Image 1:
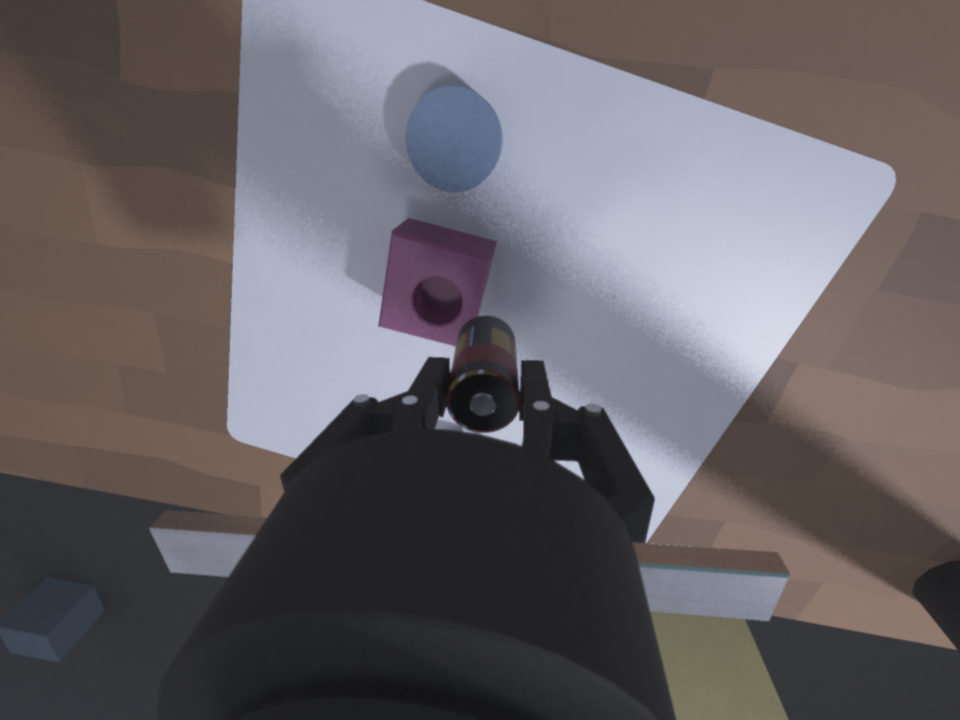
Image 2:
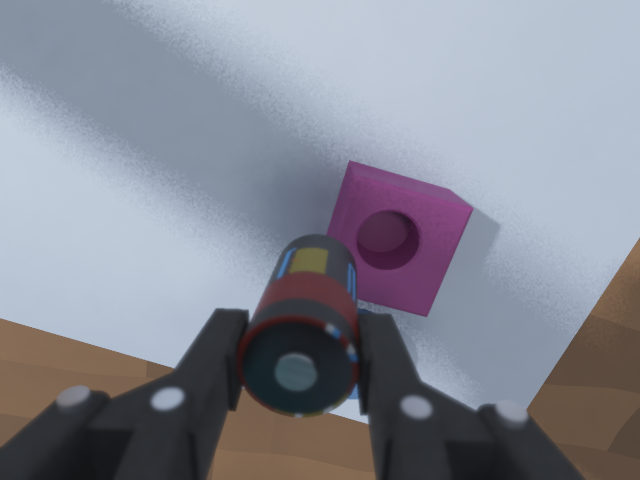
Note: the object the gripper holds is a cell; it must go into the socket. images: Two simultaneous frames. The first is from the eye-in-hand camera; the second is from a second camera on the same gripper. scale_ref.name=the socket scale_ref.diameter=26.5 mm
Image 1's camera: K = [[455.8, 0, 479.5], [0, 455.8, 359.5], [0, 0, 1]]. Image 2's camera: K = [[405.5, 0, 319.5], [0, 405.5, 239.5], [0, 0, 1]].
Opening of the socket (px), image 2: [388, 242]
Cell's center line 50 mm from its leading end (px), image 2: [296, 369]
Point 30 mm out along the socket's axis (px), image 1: [425, 324]
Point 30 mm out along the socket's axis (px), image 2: [400, 272]
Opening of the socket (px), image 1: [436, 302]
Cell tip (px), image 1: [486, 342]

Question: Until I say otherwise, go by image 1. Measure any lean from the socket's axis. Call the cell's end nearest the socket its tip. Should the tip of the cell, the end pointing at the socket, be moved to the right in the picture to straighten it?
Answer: Yes
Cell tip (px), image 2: [316, 271]
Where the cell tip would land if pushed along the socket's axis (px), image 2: [319, 231]
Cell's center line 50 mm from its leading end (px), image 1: [482, 403]

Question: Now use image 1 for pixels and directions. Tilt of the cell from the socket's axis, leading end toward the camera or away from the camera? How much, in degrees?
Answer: Away, 1 degree
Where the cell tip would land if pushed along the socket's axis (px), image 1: [492, 310]

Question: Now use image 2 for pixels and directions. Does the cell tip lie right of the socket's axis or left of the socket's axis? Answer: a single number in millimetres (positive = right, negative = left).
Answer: -27.7

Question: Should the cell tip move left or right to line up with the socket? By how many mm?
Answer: Right, 27.7 mm
